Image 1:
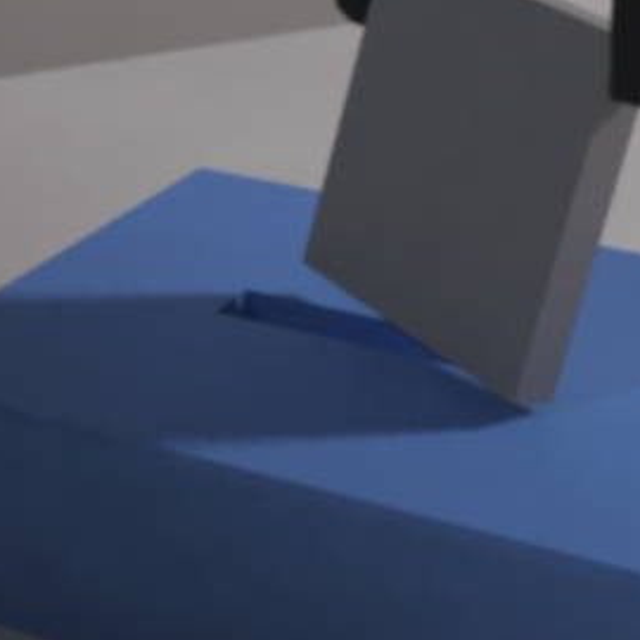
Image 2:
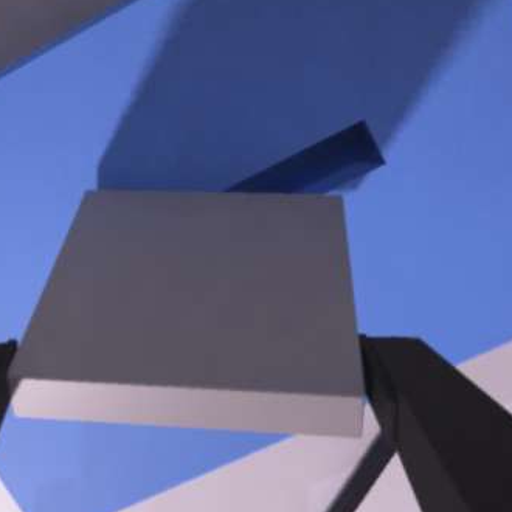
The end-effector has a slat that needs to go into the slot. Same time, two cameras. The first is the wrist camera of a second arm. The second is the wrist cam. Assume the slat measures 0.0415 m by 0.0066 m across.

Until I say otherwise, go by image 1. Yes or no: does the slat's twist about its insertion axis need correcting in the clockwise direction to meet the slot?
No

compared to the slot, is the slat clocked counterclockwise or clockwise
clockwise

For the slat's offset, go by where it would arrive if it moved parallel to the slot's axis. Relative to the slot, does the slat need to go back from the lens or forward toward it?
Back from the lens, 5.5 mm.

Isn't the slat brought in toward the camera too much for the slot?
Yes

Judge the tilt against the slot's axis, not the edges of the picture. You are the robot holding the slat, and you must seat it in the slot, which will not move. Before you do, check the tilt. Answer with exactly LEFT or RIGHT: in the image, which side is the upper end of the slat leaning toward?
RIGHT

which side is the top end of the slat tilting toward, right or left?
right

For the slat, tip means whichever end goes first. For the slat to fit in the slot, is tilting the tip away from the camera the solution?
Yes

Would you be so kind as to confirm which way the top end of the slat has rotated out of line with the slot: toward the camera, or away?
Away

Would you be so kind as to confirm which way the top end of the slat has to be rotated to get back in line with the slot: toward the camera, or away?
Toward

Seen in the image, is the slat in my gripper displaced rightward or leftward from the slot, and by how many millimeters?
Rightward, 4.8 mm

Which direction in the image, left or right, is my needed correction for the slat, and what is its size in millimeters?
Left, 4.8 mm
